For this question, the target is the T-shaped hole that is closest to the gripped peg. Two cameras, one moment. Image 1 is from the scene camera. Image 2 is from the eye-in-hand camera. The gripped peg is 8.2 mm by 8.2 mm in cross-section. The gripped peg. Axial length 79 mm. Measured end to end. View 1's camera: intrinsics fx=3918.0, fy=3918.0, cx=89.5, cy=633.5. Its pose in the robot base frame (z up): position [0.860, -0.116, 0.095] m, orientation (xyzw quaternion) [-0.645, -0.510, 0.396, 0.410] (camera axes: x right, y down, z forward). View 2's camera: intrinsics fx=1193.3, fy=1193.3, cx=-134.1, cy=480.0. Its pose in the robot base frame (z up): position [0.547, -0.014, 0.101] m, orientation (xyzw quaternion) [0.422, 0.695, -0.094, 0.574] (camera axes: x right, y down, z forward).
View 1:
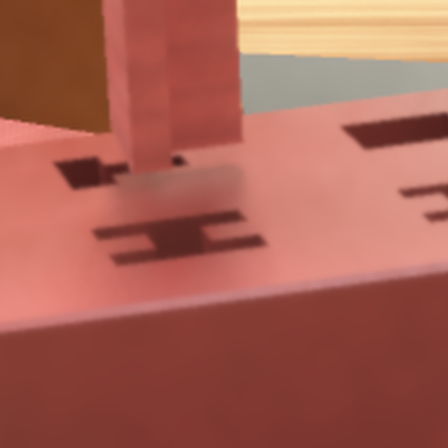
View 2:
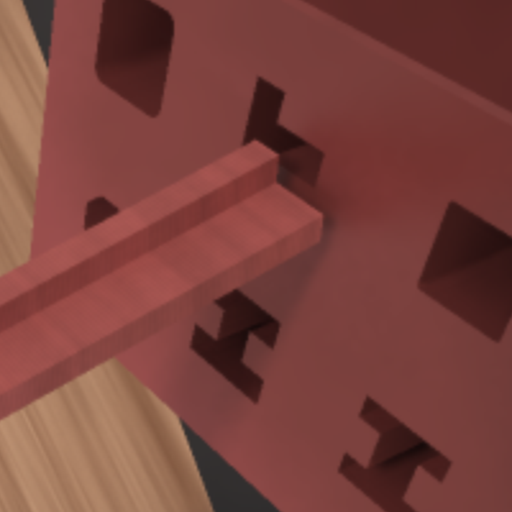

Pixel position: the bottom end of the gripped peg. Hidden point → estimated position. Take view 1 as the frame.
(180,142)

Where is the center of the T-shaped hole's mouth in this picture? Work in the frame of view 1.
(124,167)

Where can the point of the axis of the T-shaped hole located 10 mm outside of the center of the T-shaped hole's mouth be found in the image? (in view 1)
(111,24)

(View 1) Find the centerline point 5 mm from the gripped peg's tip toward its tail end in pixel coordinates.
(176,74)

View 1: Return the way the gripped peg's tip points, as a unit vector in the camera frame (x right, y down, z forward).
[0.06, 0.85, 0.52]

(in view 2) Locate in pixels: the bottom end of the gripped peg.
(286,203)

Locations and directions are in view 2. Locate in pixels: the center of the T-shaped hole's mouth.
(282,146)

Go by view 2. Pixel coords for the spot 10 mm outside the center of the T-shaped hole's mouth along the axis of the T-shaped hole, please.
(186,179)

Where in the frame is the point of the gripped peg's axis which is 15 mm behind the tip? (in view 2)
(136,285)

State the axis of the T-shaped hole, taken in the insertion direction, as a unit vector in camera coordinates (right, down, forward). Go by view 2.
[0.88, -0.35, 0.32]

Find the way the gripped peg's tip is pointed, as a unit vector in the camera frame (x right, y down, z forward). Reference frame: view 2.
[0.86, -0.48, 0.18]

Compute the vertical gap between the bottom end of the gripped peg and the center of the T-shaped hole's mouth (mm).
1.9

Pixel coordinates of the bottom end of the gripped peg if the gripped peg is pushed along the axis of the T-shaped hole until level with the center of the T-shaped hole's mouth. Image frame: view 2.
(304,197)

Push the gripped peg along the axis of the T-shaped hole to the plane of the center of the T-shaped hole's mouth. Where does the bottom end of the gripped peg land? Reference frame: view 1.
(182,170)

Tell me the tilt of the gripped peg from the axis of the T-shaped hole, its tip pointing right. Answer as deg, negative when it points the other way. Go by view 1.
-2

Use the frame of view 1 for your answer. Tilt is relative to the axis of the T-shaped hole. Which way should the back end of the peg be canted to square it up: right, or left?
It should be canted left.

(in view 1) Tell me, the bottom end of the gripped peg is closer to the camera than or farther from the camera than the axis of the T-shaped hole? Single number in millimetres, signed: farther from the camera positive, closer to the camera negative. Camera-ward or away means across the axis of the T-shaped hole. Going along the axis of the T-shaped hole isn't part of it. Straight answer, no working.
-2.2

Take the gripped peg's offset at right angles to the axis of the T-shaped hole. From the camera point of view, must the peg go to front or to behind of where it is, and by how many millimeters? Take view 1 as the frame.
To behind, 2.2 mm

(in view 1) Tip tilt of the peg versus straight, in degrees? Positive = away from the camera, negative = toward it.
+11°

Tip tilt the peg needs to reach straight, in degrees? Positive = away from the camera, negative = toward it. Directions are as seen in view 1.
-11°

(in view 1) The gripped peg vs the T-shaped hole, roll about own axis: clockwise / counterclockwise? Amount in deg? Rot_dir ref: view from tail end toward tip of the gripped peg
0 degrees

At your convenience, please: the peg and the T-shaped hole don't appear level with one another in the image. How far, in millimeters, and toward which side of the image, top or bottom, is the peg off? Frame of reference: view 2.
Toward the bottom, 4.5 mm
